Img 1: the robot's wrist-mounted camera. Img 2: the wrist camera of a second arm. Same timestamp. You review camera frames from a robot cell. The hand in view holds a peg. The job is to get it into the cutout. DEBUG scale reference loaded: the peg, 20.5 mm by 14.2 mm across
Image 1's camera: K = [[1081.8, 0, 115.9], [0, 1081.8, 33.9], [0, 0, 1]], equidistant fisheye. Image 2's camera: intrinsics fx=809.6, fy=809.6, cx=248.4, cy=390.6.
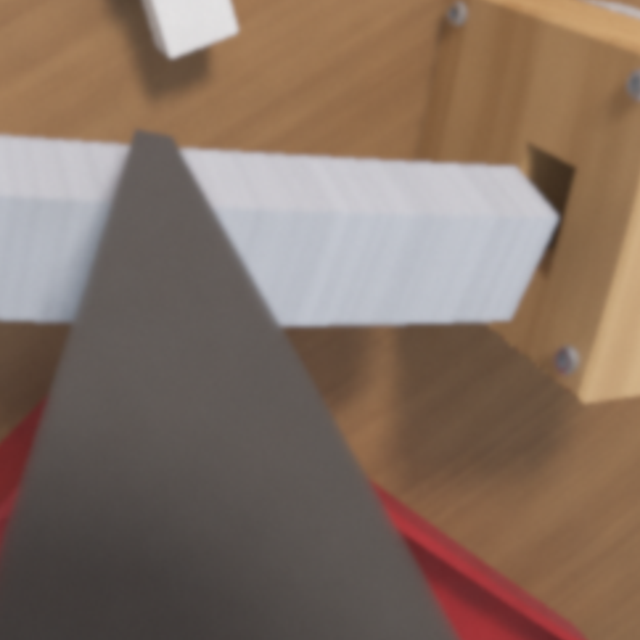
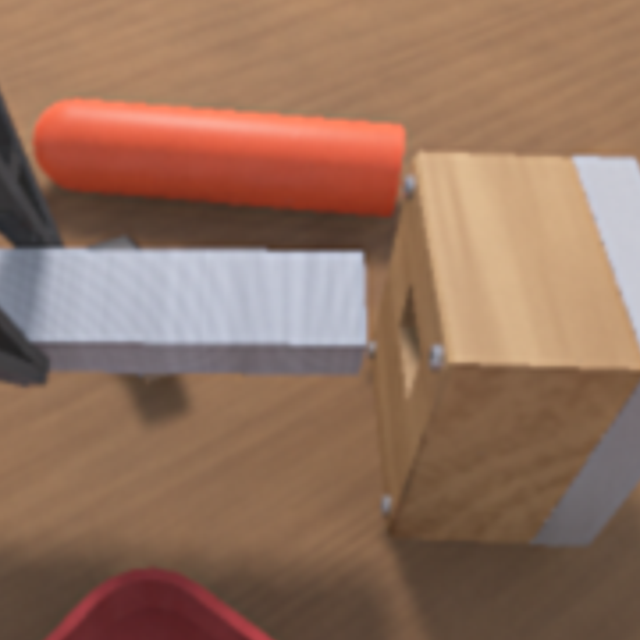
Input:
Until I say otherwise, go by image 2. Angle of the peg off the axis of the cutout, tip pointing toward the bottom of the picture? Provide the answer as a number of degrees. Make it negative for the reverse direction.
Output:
-1.4
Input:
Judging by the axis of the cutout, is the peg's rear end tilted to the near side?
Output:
No
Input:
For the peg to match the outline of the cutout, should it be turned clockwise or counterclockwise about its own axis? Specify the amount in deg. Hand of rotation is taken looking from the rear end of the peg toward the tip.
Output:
Counterclockwise, 14.2°
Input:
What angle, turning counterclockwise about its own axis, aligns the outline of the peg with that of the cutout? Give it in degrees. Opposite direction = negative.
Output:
14.2
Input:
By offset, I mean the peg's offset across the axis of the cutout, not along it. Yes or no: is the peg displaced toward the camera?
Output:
Yes
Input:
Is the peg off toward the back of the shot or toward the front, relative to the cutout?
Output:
Toward the front
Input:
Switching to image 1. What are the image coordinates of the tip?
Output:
(513, 243)
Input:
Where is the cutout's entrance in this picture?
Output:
(537, 210)
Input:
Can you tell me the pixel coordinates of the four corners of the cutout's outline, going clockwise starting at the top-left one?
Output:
(527, 141), (576, 167), (547, 281), (501, 249)
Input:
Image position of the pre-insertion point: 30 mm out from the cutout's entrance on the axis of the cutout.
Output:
(394, 209)
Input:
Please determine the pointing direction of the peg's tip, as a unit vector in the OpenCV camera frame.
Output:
[0.96, 0.09, 0.25]
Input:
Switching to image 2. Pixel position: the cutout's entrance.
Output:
(409, 340)
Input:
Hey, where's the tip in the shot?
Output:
(360, 315)
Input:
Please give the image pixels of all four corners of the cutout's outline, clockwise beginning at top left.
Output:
(410, 281), (421, 355), (407, 399), (398, 326)
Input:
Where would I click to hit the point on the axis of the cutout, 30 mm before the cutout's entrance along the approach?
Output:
(268, 335)
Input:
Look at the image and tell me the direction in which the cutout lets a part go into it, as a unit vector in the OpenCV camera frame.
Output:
[1.00, 0.03, 0.01]
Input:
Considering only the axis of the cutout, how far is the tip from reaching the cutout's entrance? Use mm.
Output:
11.9 mm
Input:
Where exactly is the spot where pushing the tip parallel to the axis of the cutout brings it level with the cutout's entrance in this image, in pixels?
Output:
(419, 317)
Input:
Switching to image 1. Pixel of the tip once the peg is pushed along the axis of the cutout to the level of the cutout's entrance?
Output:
(567, 242)
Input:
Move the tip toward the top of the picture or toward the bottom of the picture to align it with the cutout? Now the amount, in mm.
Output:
Up, 5.6 mm
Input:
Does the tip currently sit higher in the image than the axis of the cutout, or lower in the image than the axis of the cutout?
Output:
Lower
